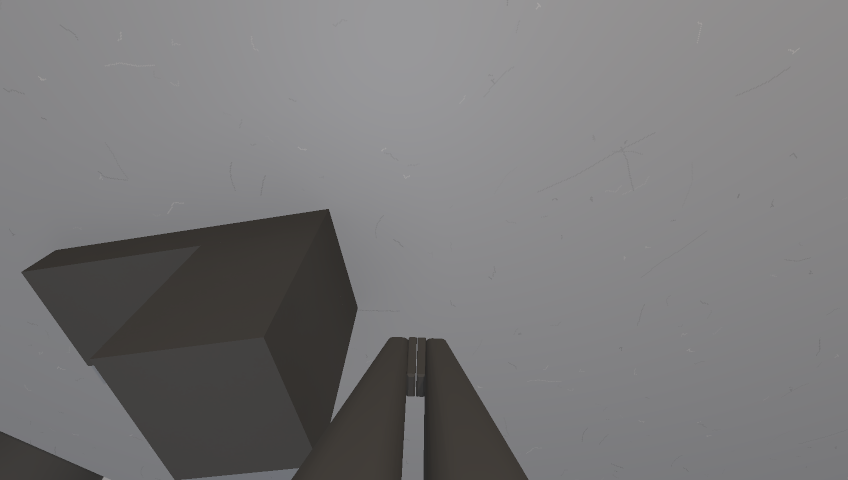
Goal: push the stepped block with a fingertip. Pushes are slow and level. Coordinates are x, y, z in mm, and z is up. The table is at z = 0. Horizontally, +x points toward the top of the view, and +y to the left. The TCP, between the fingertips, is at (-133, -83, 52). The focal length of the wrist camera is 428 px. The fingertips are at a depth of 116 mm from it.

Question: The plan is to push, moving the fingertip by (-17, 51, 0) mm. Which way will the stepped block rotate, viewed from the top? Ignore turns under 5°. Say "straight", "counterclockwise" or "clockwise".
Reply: clockwise
